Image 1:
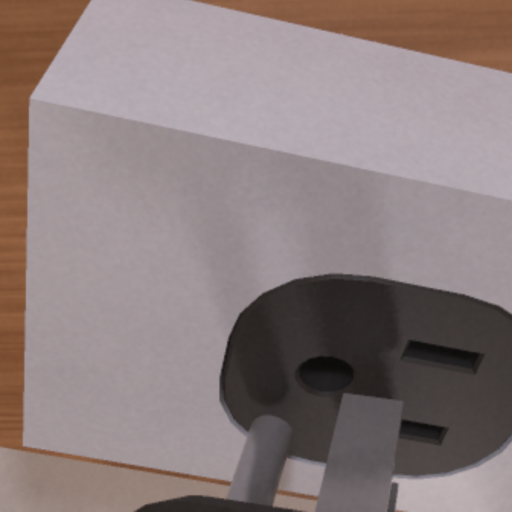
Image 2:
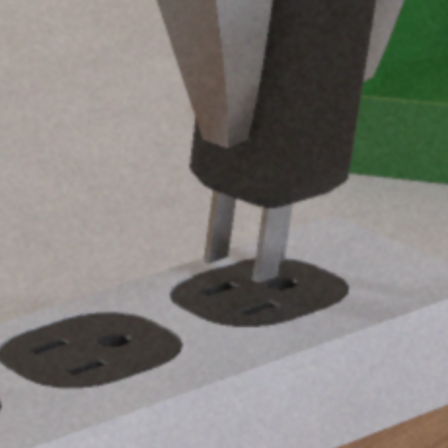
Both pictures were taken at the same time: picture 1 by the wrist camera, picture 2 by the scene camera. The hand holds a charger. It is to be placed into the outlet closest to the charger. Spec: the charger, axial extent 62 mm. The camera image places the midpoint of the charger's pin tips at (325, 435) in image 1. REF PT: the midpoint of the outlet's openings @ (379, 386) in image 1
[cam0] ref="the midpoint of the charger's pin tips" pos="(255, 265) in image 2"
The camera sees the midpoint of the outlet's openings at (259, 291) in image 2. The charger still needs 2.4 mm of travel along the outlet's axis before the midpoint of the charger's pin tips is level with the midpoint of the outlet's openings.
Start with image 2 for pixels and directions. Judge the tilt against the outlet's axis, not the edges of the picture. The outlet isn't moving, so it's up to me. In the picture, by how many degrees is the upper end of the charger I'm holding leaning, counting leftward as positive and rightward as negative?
-9°

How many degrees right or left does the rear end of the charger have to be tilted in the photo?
9° left.

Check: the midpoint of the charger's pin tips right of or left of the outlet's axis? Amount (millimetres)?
left, 1 mm

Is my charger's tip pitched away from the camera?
No.

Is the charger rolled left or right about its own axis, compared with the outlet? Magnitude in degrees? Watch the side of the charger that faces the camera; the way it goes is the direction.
right, 13°

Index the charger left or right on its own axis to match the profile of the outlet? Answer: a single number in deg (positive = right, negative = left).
-13

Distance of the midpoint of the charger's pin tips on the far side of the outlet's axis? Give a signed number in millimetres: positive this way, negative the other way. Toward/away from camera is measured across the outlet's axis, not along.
8
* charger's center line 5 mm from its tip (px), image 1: (316, 472)
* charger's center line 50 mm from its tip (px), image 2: (290, 23)
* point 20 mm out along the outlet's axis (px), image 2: (256, 197)
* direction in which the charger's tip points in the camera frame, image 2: [-0.09, 0.90, 0.43]
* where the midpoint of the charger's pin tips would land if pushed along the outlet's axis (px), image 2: (255, 276)
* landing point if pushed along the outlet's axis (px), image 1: (327, 416)
